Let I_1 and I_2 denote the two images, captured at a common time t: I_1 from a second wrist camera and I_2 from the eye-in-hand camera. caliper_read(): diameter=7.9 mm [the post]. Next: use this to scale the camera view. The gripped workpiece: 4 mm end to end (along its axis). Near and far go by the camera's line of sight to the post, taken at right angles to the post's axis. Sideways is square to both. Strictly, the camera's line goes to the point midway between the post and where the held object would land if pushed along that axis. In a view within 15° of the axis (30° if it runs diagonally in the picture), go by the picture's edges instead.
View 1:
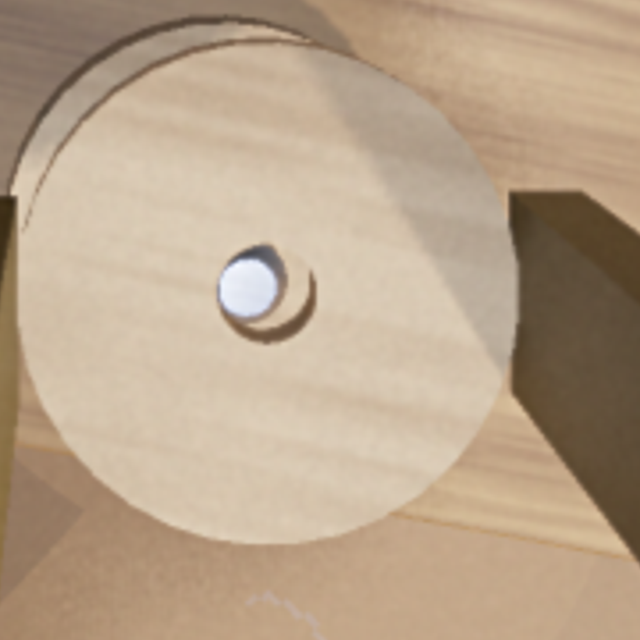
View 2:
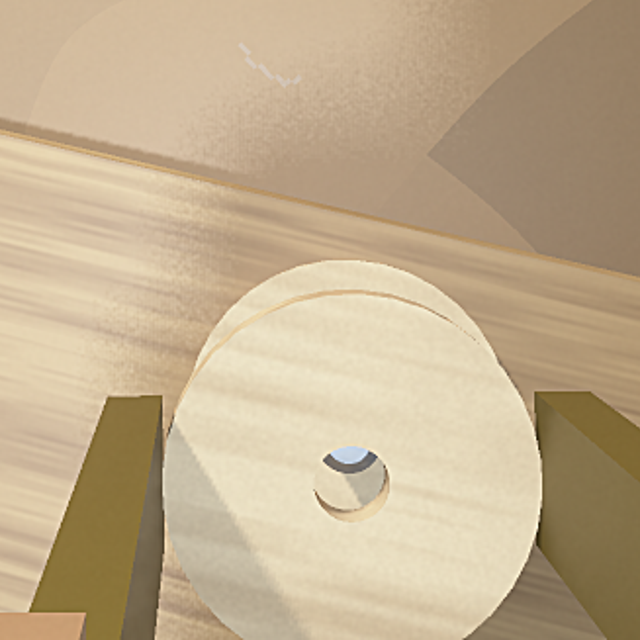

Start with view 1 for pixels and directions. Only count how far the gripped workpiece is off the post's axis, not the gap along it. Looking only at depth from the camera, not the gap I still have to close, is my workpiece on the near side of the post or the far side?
It's on the near side.

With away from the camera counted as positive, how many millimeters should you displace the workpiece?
2 mm

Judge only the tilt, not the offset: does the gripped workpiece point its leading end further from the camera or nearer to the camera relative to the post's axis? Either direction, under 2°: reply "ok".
further

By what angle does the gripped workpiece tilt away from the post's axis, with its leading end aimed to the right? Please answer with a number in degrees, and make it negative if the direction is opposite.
+2

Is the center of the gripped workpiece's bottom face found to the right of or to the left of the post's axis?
right
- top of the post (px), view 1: (247, 288)
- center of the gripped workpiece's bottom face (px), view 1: (261, 279)
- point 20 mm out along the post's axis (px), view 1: (296, 381)
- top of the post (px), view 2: (348, 441)
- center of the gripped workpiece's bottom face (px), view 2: (347, 473)
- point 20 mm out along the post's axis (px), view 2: (351, 474)
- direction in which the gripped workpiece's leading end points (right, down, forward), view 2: [0.01, 0.00, 1.00]
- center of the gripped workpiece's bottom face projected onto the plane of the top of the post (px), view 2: (347, 464)
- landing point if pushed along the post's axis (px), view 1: (250, 259)

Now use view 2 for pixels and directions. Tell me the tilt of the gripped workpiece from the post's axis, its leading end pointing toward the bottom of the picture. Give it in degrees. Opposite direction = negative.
-5
